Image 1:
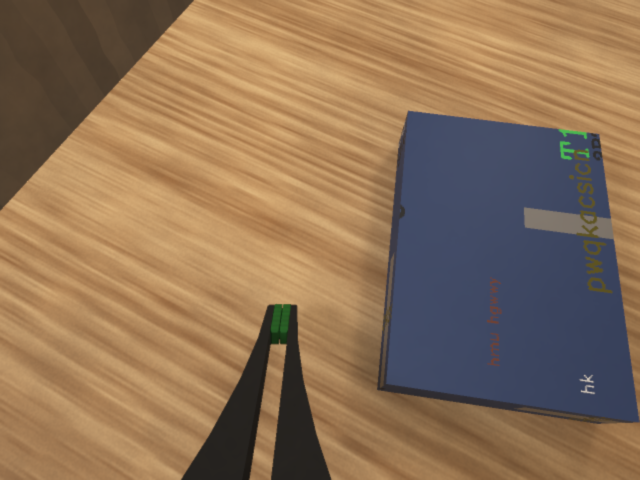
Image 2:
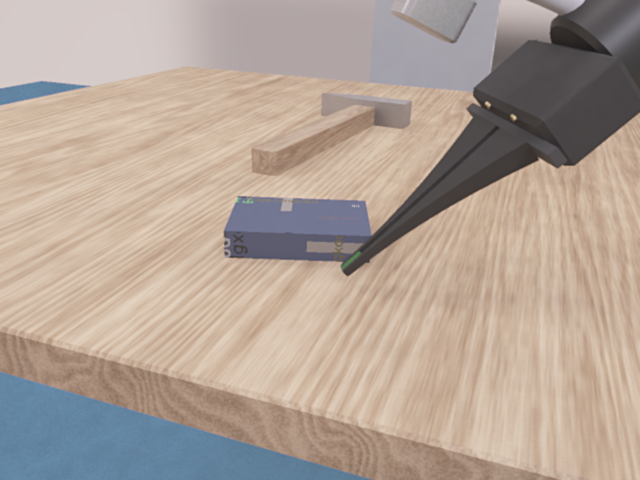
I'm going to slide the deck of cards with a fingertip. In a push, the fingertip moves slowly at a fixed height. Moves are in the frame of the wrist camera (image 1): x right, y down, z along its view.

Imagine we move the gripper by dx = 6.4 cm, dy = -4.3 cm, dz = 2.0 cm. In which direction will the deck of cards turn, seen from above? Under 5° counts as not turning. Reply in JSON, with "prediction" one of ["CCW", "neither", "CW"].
{"prediction": "CW"}

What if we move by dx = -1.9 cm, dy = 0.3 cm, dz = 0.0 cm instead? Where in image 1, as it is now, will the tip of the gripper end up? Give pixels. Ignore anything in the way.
(220, 320)

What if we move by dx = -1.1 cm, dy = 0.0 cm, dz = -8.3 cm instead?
(132, 423)
